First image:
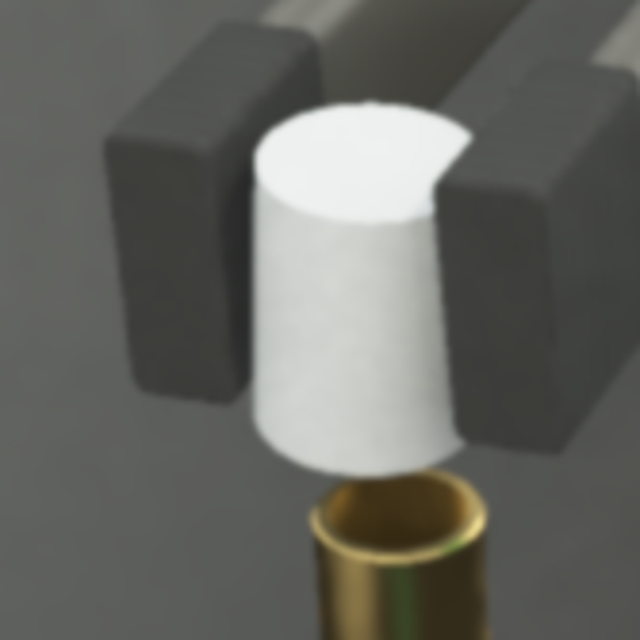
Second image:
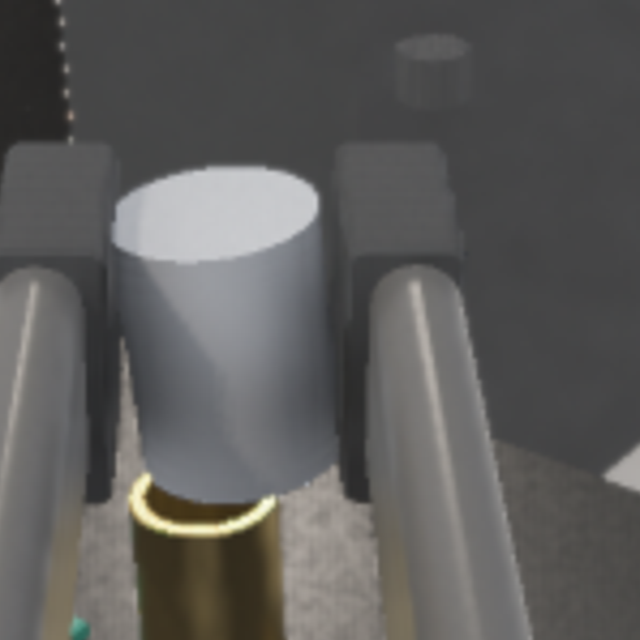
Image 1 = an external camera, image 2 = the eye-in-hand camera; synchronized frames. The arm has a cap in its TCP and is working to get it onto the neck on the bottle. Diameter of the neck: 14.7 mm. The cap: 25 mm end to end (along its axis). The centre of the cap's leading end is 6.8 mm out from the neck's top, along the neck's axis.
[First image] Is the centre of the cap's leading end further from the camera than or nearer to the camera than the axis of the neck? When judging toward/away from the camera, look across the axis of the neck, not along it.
Further
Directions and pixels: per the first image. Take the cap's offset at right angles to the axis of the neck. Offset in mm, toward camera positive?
-4.8 mm
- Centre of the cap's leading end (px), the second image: (243, 450)
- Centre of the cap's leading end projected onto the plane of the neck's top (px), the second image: (247, 510)
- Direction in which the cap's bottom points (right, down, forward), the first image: [-0.02, 0.89, 0.46]
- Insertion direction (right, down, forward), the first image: [0.04, 0.90, 0.44]
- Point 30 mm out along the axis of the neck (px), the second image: (185, 217)
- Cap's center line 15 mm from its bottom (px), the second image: (225, 312)
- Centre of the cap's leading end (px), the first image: (366, 414)
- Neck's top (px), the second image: (204, 493)
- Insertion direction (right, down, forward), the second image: [0.04, 0.88, 0.47]
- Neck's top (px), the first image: (398, 510)
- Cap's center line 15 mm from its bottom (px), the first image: (369, 266)
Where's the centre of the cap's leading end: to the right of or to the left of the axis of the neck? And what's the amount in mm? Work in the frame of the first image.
2.3 mm left
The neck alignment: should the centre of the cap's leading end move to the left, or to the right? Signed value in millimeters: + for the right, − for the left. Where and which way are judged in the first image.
2.3
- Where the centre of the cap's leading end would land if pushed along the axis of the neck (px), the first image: (369, 481)
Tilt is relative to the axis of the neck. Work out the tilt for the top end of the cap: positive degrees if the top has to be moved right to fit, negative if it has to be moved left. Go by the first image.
-3°
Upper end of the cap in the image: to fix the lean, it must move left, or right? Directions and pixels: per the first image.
left
